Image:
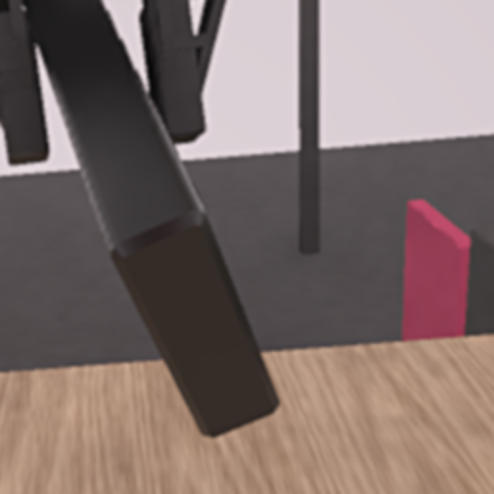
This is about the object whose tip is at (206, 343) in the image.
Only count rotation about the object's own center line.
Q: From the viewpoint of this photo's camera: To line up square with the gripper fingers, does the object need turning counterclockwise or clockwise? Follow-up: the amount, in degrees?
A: 18 degrees clockwise
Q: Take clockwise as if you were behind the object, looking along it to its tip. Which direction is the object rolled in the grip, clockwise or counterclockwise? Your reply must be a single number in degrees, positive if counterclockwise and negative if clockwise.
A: -18
